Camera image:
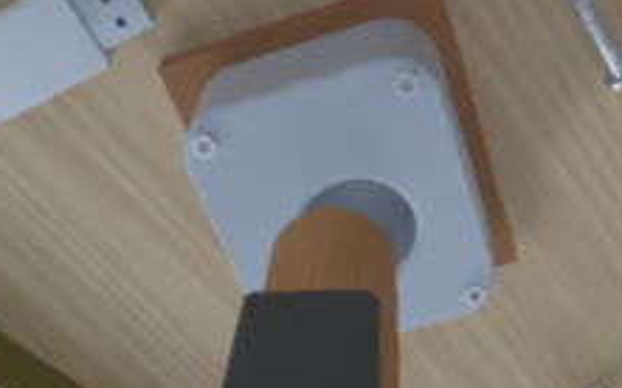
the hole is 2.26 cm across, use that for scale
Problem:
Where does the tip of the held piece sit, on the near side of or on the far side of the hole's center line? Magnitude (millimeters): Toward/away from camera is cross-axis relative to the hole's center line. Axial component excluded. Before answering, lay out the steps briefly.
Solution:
Leading end at [333, 265], hole at [359, 233]
Gap along the axis ≈ 19.3 mm
Pushed straight in, it lands at [337, 211]
Its miss has a component of 21.0 px to the near side
Scale that way ≈ 4.53 px/mm
Offset = 21.0 / 4.53 = 4.6 mm
=> 4.6 mm to the near side

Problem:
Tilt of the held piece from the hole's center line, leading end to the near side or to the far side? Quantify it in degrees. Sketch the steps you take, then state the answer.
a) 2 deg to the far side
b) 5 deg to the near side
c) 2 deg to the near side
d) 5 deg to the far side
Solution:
Leading end at [333, 265]
10 mm back along its center line: [331, 292]
If it were straight, that would be at [331, 296]
The difference has a component of 4.0 px to the near side
At about 4.97 px/mm, that's 4.0 / 4.97 = 0.8 mm
Its tail end leans asin(0.8 / 10) = 5° that way, so its leading end points to the far side
=> d

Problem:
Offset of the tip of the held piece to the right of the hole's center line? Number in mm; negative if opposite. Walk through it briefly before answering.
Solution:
Leading end at [333, 265], hole at [359, 233]
Gap along the axis ≈ 19.3 mm
Pushed straight in, it lands at [337, 211]
Its miss has a component of 23.0 px left
Scale that way ≈ 5.2 px/mm
Offset = 23.0 / 5.2 = 4.4 mm
=> -4.4
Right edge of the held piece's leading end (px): [396, 268]
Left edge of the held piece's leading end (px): [270, 261]
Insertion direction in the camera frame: [0.01, -0.58, 0.82]
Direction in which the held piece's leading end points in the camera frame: [0.01, -0.51, 0.86]
